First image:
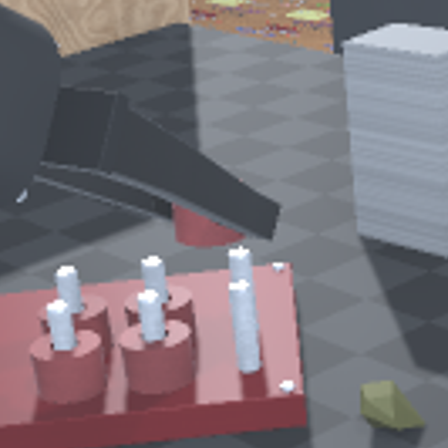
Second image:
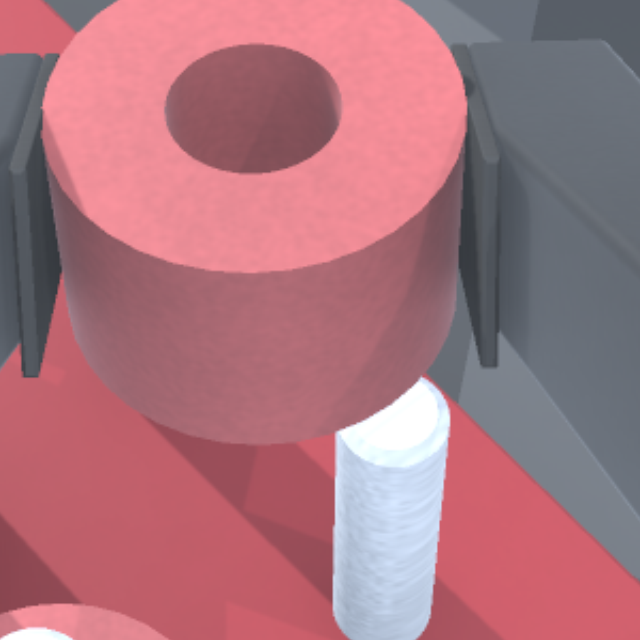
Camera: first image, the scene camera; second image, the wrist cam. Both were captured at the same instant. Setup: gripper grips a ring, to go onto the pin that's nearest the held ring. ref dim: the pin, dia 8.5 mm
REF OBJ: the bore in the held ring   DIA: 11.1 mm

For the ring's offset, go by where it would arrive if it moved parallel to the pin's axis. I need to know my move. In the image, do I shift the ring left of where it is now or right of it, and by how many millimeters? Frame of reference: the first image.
Right of it, 7.5 mm
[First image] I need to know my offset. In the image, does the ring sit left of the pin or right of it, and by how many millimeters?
Left of it, 7.5 mm
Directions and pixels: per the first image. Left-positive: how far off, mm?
7.5 mm
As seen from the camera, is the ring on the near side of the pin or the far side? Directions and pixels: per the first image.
far
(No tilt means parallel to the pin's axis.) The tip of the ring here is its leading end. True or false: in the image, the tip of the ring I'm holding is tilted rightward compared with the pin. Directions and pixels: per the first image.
False
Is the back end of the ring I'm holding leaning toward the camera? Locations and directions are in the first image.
No.
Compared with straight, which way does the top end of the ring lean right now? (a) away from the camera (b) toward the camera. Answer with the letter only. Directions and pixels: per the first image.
a
